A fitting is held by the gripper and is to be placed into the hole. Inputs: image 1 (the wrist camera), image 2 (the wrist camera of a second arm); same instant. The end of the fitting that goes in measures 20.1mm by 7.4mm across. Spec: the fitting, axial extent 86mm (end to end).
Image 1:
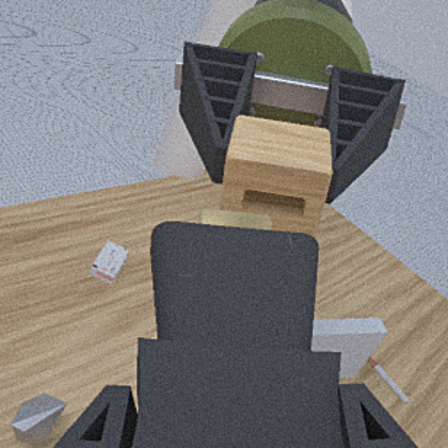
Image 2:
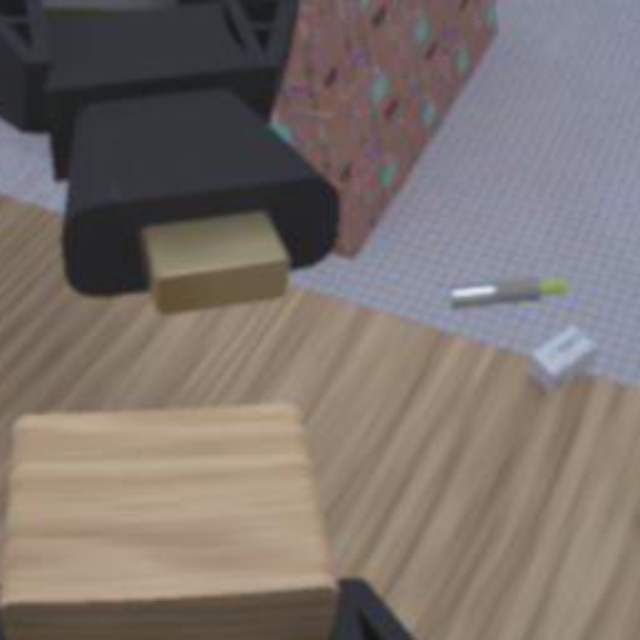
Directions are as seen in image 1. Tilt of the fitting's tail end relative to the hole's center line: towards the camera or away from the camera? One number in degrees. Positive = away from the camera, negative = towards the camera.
1
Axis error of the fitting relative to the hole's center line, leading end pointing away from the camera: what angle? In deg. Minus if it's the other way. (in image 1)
-1
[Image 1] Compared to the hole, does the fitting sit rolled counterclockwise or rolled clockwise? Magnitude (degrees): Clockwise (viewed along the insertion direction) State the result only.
Clockwise, 1°
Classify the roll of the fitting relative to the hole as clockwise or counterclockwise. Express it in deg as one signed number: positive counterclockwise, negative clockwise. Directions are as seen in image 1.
-1
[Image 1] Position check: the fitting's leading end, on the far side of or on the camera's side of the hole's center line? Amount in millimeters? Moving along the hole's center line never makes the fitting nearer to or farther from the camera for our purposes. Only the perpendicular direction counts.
Camera's side, 12 mm
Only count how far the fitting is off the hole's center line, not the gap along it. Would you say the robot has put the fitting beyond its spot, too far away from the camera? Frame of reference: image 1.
No
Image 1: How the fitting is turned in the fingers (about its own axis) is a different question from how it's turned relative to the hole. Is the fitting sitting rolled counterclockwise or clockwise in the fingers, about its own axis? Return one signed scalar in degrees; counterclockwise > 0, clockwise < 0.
-8
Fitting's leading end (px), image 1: [234, 221]
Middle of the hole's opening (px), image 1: [273, 203]
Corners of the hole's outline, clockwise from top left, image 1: [244, 188], [307, 198], [302, 218], [241, 208]
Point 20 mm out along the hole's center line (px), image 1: [269, 242]
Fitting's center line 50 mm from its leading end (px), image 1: [234, 369]
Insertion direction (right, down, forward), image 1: [0.16, -0.49, 0.85]
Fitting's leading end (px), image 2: [223, 287]
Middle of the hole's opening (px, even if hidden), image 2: [154, 489]
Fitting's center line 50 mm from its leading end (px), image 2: [160, 127]
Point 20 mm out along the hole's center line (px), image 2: [148, 383]
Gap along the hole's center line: 27 mm
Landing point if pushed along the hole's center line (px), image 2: [246, 426]
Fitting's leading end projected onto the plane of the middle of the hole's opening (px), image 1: [244, 169]
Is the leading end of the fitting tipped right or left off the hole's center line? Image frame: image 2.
Right
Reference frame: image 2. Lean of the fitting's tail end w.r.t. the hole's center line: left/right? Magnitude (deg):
Left, 8°
